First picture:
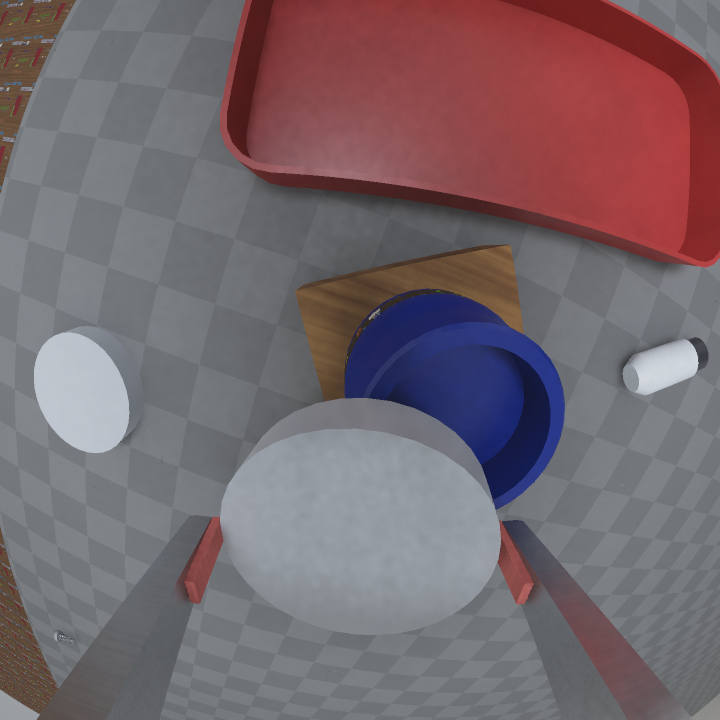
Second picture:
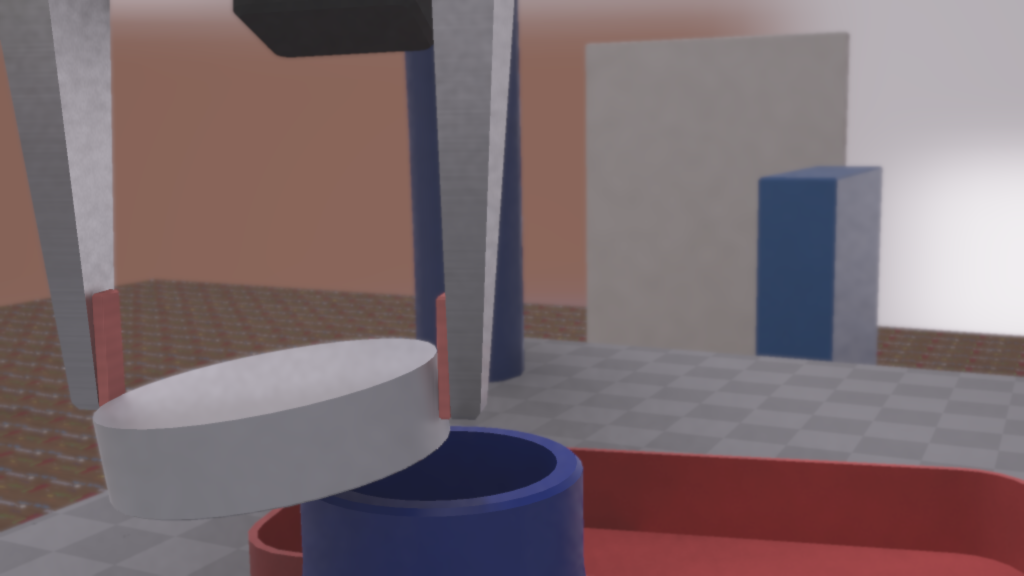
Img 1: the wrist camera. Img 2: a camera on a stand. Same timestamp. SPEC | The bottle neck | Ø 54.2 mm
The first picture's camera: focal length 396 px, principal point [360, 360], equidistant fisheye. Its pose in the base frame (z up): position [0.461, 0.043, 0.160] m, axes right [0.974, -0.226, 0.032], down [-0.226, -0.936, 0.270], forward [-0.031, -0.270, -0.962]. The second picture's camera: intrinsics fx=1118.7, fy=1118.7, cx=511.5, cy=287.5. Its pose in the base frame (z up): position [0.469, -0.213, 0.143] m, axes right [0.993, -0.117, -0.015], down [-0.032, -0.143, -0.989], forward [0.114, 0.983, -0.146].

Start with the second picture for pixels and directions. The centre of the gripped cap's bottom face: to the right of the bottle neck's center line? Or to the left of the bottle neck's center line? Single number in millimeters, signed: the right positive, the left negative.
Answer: -28.8
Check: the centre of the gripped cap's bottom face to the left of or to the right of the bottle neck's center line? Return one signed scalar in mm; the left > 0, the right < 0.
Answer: 28.8
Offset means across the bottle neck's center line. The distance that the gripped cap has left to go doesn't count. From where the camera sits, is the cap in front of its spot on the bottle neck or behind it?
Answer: in front
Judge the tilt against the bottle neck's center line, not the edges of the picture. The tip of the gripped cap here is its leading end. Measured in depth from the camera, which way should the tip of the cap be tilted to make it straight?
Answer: Away from the camera
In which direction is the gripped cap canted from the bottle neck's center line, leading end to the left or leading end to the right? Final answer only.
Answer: right
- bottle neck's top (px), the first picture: [468, 435]
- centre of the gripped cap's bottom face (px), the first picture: [363, 513]
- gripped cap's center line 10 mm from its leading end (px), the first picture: [358, 540]
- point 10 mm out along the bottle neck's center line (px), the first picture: [480, 455]
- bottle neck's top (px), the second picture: [441, 462]
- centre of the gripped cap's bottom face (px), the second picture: [285, 458]
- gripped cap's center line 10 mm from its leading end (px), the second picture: [274, 404]
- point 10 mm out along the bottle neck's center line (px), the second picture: [440, 411]
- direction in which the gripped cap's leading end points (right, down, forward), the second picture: [0.16, 0.98, 0.13]
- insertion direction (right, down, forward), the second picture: [0.01, 0.99, 0.15]
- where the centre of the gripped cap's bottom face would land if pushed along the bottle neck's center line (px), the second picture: [286, 488]
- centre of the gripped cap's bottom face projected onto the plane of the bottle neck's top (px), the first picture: [362, 499]
